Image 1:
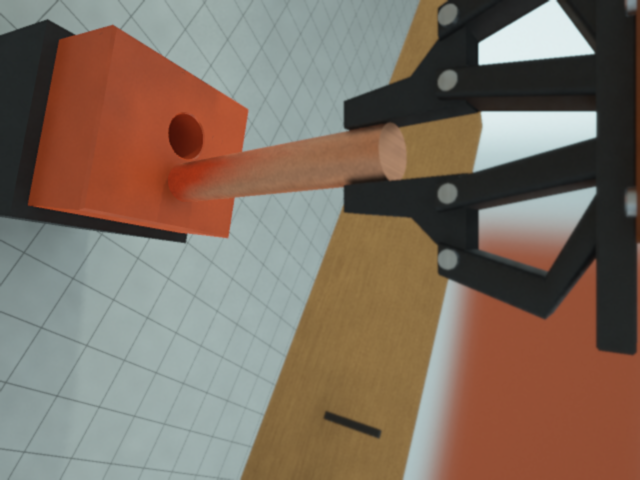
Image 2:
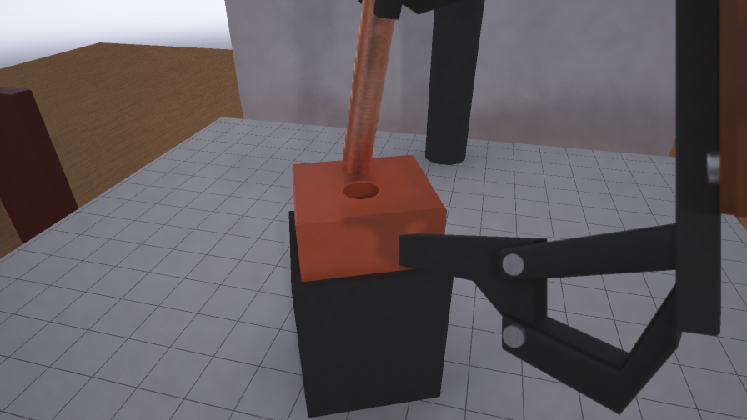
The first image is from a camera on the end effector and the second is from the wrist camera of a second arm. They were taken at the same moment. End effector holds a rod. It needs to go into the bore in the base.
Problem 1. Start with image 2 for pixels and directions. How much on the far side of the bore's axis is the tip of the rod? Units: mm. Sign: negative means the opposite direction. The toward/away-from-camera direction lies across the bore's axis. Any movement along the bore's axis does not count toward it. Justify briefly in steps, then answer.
Image 2: tip at (355, 167), bore at (361, 189)
Image 1: tip at (185, 182), bore at (187, 136)
Let g be the gap along the axis, d the offset away from image 2's camera, and s the offset to the right in image 2
s ≈ -2.7 mm
In image 2 it looks 12.2 mm out along the axis: 0.88 g + 0.48 d = 12.2
In image 1 it looks 18.3 mm across the axis (down is positive): 0.87 d - 0.49 s = 18.3
Solving: g = 3.2 mm, d = 19.5 mm
=> 19.5

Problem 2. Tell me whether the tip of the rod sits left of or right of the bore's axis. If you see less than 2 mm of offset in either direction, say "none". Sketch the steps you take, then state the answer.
Tip at (355, 167), bore at (361, 189)
Gap along the axis ≈ 3.3 mm
Pushed straight in, it lands at (355, 172)
Its miss has a component of 5.0 px left
Scale that way ≈ 1.85 px/mm
Offset = 5.0 / 1.85 = 2.7 mm
=> left

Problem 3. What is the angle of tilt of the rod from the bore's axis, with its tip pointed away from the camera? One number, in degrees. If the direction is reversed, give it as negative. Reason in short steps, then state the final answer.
If it were straight, the rod would be seen about 64° from end-on
It's seen about 61° from end-on
Its rear end leans 64 - 61 = 3° closer to the camera, so its tip points farther from the camera
=> 3

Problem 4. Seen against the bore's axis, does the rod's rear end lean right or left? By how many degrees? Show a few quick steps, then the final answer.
Tip at (355, 167)
50 mm back along its center line: (368, 79)
If it were straight, that would be at (353, 76)
The difference has a component of 15.4 px right
At about 2.02 px/mm, that's 15.4 / 2.02 = 7.6 mm
Its rear end leans asin(7.6 / 50) = 9° that way, so its tip points left
=> 9° right
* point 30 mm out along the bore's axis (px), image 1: (242, 133)
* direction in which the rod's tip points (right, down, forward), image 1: [-0.79, 0.00, 0.62]
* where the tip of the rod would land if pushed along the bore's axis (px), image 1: (179, 182)
